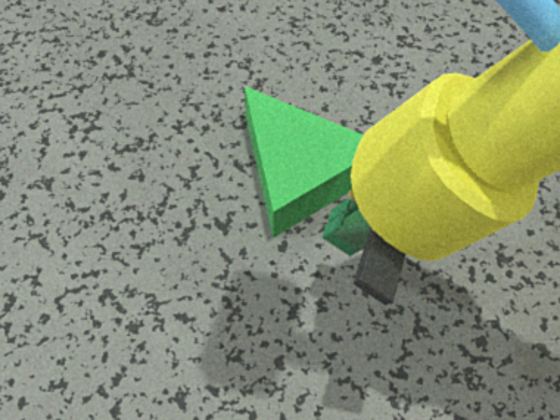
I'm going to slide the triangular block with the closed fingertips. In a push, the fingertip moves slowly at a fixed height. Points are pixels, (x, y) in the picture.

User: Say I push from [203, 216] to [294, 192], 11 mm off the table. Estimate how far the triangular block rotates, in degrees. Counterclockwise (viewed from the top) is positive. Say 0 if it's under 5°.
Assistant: 36
